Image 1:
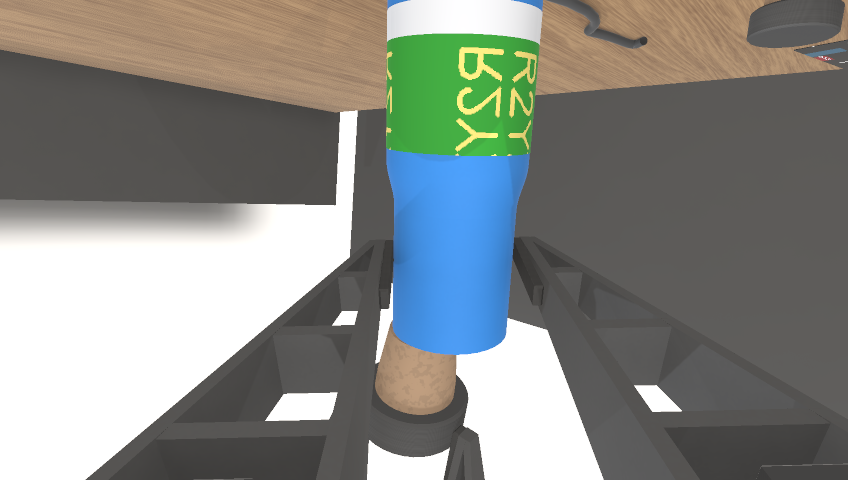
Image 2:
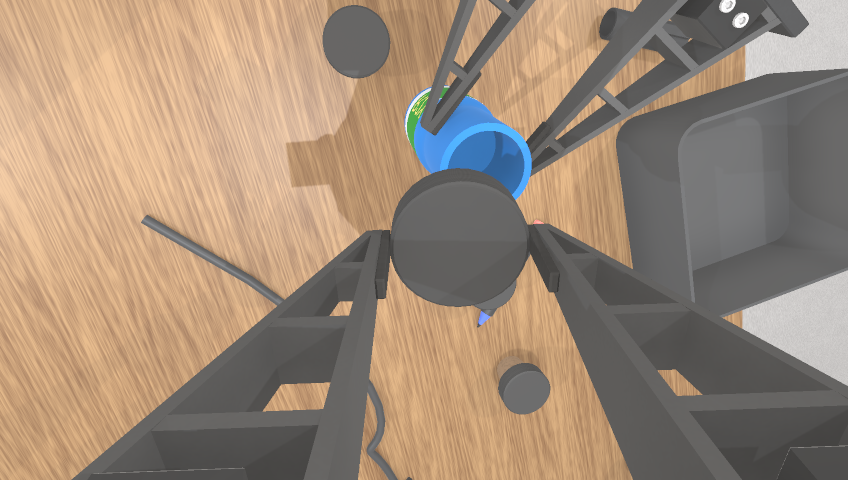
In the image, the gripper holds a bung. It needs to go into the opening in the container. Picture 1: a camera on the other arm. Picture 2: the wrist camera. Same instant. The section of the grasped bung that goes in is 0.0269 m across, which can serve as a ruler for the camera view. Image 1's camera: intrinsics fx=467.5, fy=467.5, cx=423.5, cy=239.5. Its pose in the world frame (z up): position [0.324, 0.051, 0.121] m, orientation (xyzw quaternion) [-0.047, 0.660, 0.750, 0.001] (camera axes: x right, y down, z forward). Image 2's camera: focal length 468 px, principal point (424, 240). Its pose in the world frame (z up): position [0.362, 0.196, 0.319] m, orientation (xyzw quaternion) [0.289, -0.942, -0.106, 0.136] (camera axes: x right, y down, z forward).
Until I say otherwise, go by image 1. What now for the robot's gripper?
Tilt the bung's tail end 6 deg right and 5 deg closer to the camera, pivoting on its leading end. Shift the bung 7.9 mm right and 13.9 mm closer to the camera. Then slide it straight in.
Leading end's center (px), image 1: (423, 329)
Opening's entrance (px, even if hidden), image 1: (449, 326)
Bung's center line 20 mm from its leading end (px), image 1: (415, 380)
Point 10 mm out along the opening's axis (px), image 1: (447, 357)
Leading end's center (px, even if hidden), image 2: (451, 201)
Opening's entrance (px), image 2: (486, 170)
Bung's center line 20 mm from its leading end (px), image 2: (455, 225)
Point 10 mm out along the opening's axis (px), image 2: (494, 179)
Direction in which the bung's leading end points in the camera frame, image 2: [-0.01, -0.43, 0.90]
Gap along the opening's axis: 8.3 mm
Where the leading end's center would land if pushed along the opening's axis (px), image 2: (446, 193)
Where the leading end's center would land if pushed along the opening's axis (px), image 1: (424, 306)
